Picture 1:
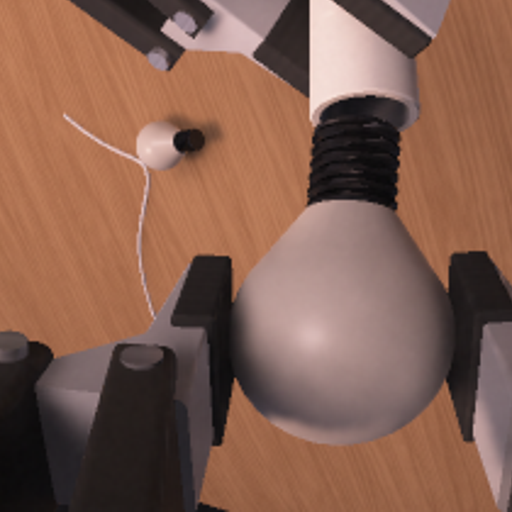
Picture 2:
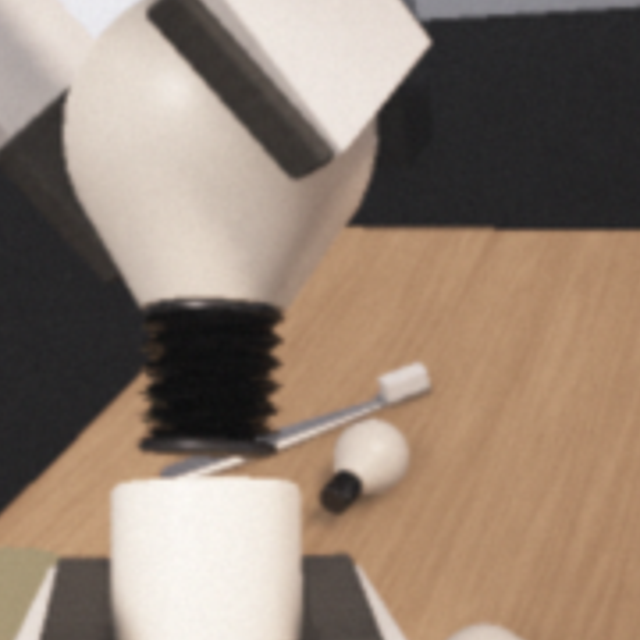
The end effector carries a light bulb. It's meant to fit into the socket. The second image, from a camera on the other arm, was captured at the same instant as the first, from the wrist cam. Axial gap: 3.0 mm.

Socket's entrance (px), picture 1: (365, 117)
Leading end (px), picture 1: (356, 132)
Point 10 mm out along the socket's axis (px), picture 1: (367, 175)
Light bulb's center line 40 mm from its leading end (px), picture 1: (336, 389)
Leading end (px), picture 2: (208, 454)
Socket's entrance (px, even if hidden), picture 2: (206, 487)
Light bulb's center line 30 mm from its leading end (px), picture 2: (219, 153)
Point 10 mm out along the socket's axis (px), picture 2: (205, 385)
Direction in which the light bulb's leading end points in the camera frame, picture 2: [-0.05, 0.93, -0.36]
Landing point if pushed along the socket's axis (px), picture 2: (208, 485)
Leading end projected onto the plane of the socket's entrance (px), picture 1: (356, 115)
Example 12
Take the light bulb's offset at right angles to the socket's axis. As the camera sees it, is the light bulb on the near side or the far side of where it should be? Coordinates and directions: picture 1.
the near side
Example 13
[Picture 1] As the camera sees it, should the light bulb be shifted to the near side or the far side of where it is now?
the far side
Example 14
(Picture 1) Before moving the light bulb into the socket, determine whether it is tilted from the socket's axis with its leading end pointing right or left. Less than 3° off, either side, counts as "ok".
Right
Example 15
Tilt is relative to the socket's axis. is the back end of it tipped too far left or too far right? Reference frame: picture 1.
left
